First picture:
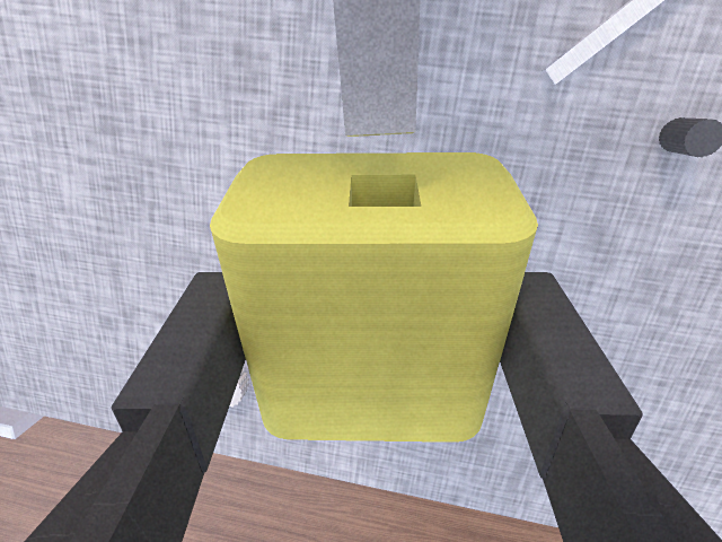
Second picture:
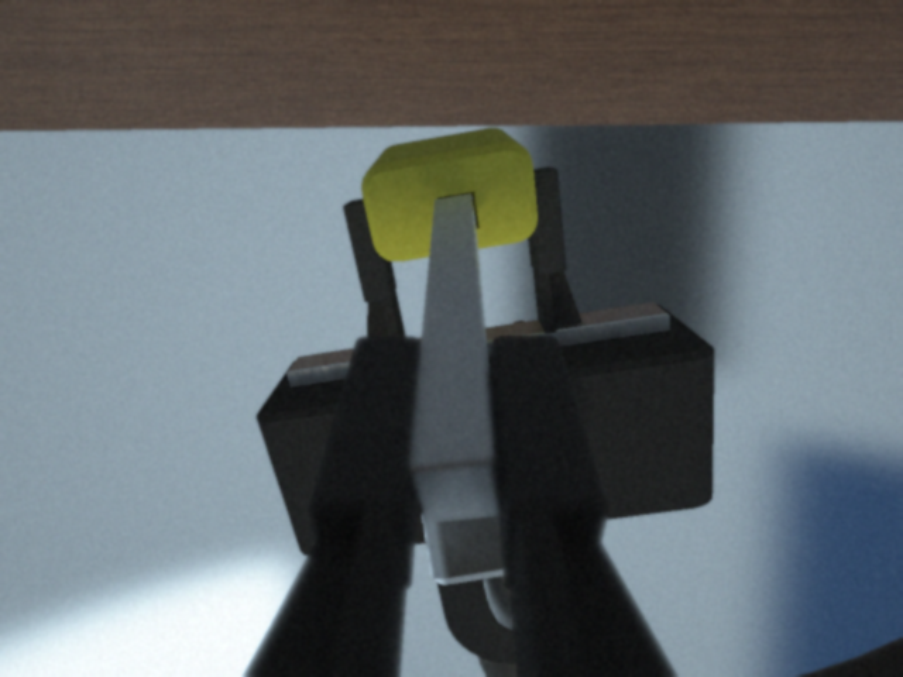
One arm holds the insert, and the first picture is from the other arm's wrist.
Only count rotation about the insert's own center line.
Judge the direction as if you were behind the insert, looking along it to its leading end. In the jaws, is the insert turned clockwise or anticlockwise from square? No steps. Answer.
anticlockwise
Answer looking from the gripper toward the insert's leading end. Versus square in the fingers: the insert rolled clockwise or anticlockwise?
anticlockwise
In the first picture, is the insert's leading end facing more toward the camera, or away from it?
away
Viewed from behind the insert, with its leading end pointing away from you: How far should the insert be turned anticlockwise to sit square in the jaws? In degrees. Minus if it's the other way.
-9
